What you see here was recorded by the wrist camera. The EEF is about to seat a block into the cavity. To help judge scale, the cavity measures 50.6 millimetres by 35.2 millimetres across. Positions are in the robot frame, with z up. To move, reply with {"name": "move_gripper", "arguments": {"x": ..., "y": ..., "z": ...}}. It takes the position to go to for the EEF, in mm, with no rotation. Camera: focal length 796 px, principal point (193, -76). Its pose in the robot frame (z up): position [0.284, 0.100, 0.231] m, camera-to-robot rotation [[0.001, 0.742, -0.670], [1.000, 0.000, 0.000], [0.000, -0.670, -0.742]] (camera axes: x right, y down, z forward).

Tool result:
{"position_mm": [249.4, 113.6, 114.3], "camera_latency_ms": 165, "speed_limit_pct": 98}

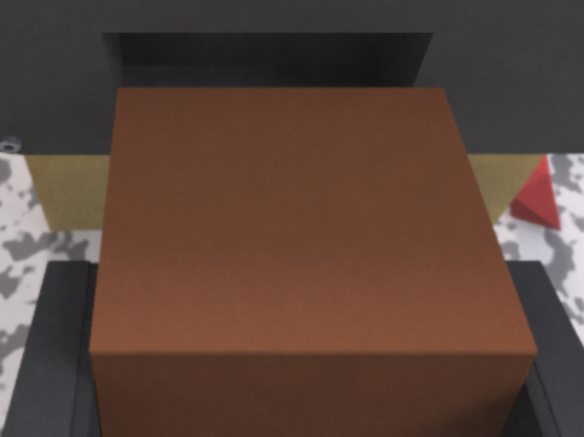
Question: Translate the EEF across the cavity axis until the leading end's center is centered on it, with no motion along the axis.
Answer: {"name": "move_gripper", "arguments": {"x": 249.4, "y": 111.7, "z": 118.4}}

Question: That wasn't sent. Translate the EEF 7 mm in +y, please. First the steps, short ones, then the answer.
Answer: Now at [249.4, 113.6, 114.3]
Move by [0.0, 7.0, 0.0]
x: 249.4 + 0.0 = 249.4
y: 113.6 + 7.0 = 120.6
z: 114.3 + 0.0 = 114.3
So: {"name": "move_gripper", "arguments": {"x": 249.4, "y": 120.6, "z": 114.3}}

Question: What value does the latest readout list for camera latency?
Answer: 165 ms
